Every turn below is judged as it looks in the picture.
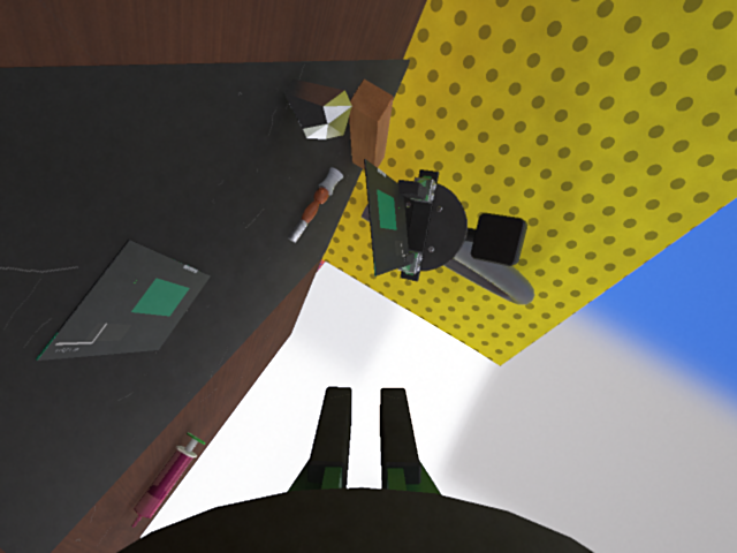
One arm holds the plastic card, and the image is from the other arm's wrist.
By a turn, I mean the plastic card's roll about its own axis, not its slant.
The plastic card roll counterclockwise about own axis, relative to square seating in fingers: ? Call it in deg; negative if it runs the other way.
15.7
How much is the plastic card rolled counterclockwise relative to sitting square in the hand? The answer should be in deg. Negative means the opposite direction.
15.7
